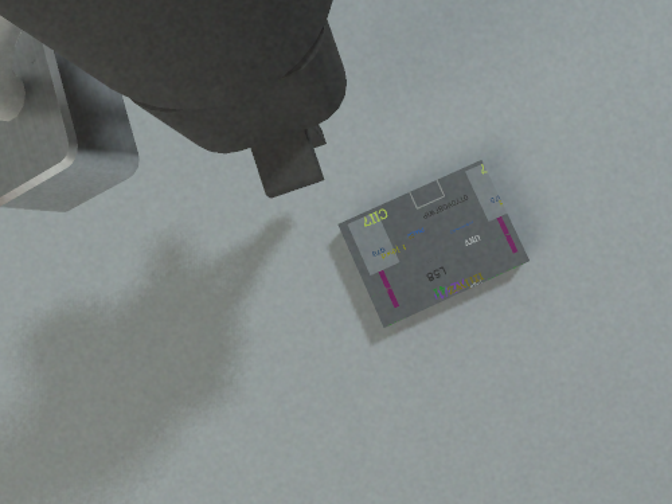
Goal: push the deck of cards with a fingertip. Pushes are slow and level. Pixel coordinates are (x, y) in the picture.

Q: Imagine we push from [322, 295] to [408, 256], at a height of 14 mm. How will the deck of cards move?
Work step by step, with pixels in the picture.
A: In the picture, it goes mostly right.
The center of mass is at [433, 244].
The push's line passes through the center of mass.
Pushing right, through the center of mass, slides it with almost no turn.
Answer: It slides along with almost no turn.
